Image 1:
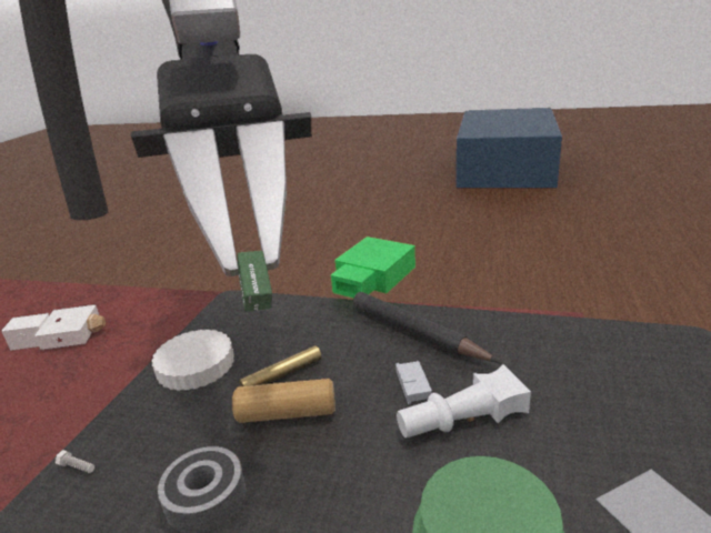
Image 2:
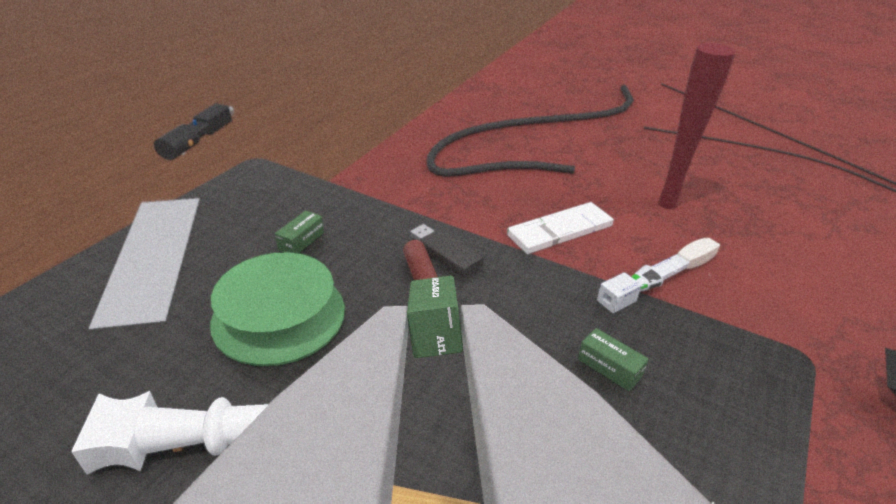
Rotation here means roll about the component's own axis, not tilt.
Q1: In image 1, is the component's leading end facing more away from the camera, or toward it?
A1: toward

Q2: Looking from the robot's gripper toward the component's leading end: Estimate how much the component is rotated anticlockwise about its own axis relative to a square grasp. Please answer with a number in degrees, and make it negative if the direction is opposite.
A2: +7

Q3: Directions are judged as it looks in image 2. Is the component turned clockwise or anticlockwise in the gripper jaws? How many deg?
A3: anticlockwise, 7 degrees
